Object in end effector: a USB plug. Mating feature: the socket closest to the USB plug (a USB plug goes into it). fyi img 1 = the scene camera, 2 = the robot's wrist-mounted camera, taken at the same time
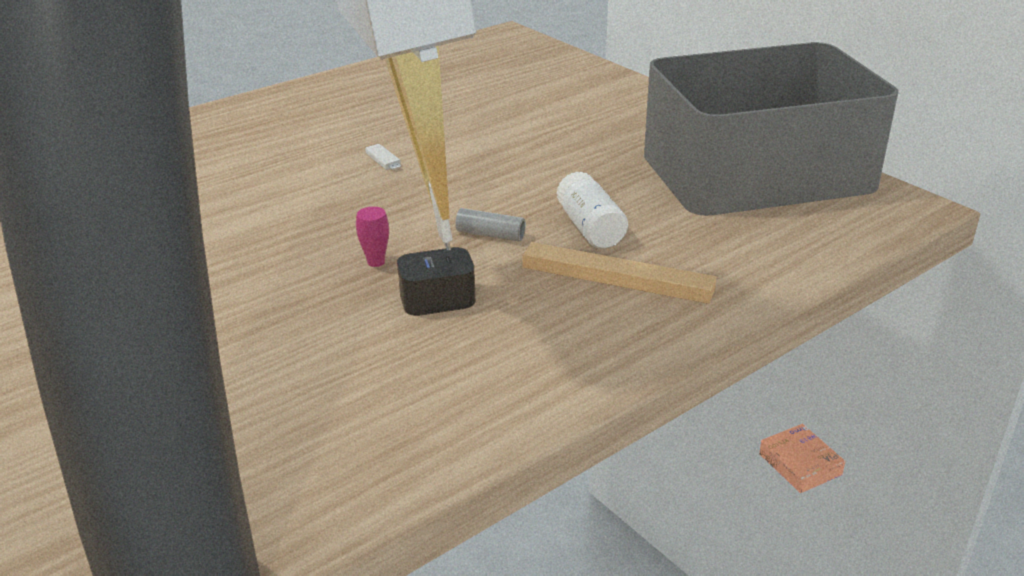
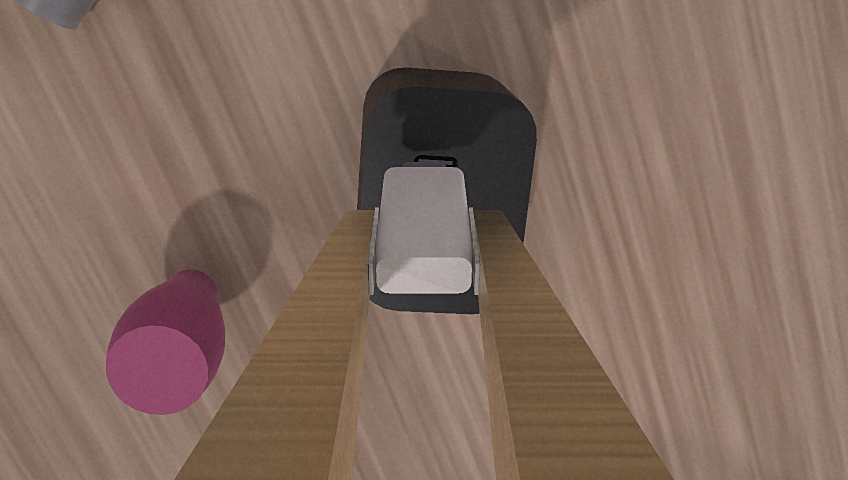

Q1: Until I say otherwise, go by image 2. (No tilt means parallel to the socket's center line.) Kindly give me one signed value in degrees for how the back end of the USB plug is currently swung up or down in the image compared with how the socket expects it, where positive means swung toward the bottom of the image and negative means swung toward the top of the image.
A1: +6°
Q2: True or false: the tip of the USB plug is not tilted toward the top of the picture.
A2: False
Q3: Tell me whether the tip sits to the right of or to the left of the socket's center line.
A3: Left
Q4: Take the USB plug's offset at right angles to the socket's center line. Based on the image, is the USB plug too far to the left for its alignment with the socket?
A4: Yes
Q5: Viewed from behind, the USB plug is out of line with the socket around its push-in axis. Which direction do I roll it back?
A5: Clockwise
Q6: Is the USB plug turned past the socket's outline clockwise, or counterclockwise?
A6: counterclockwise
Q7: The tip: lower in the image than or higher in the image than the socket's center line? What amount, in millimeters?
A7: 0.8 mm higher
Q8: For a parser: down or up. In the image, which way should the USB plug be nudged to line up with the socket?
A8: down
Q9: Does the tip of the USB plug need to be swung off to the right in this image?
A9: No.
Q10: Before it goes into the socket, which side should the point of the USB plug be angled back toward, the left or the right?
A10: It should be angled back toward the left.
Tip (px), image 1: (447, 247)
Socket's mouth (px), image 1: (448, 259)
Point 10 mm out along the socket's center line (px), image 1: (447, 245)
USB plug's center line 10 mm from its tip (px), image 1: (444, 233)
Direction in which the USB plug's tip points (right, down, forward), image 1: [0.14, 0.85, 0.51]
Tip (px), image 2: (423, 167)
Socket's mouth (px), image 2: (436, 163)
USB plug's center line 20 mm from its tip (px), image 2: (423, 211)
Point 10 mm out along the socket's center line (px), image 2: (441, 176)
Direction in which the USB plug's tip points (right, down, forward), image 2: [0.00, -0.43, 0.90]
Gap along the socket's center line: 6.8 mm
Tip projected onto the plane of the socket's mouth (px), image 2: (420, 159)
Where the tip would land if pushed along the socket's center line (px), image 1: (448, 256)
